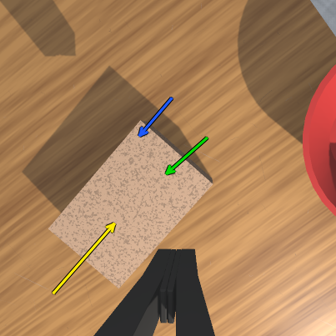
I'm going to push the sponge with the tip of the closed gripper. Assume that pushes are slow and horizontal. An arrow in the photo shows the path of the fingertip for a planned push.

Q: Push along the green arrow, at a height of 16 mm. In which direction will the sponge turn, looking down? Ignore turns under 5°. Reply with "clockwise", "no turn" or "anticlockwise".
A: no turn
